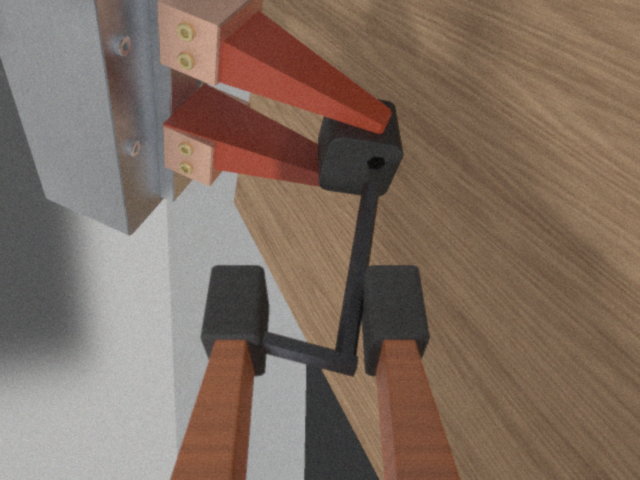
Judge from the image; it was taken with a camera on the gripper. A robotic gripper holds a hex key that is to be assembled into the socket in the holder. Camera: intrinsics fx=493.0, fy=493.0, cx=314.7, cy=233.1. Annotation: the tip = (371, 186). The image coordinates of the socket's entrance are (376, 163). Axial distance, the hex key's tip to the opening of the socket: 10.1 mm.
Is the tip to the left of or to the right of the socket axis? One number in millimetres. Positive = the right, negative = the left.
-1.9
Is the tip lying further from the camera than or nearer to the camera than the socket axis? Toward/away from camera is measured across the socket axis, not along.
nearer
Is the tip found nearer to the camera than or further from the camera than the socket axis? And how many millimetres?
nearer, 1.8 mm
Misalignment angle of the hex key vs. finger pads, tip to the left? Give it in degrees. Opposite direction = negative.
-10
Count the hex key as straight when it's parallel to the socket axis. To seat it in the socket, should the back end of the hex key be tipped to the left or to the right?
right
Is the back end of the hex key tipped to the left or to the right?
left
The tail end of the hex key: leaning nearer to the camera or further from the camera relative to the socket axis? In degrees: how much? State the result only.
0°
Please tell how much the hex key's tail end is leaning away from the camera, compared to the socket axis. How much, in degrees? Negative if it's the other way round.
0
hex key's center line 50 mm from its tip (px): (343, 369)
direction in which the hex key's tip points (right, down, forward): [0.18, -0.79, 0.59]
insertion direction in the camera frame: [0.00, -0.78, 0.63]
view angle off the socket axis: 43°
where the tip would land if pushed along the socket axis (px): (368, 159)
